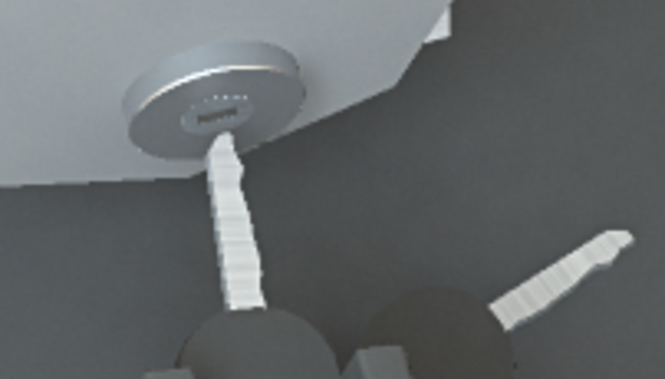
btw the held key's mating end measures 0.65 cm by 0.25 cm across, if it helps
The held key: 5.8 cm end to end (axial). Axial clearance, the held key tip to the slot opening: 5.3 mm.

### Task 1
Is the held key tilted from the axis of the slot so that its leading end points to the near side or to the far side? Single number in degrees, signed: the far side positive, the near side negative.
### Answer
-10

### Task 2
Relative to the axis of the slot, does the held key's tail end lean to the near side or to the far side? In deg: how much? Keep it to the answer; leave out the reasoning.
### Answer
Far side, 10 degrees
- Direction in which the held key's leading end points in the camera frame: [-0.15, -0.94, 0.29]
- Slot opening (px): [217, 115]
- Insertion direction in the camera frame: [-0.26, -0.86, 0.44]

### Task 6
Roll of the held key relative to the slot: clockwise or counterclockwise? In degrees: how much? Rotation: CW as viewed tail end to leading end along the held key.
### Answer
Can't tell exactly from this view: somewhere between 44 degrees clockwise and 5 degrees clockwise. I'd look again from closer, or from another side.
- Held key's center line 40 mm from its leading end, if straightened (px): [279, 348]

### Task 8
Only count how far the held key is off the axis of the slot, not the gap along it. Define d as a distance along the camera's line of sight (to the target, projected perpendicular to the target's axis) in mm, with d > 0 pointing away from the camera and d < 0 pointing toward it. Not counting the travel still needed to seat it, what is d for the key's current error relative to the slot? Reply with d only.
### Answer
-2.1

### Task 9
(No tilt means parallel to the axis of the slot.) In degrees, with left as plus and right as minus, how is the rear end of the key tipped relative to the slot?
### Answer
+7°

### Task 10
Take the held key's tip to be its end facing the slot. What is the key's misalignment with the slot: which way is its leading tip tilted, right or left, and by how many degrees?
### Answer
Right, 7 degrees
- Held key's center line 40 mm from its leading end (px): [254, 367]
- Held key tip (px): [223, 136]
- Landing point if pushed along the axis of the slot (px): [216, 109]
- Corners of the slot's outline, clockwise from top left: [197, 116], [236, 106], [237, 114], [198, 123]
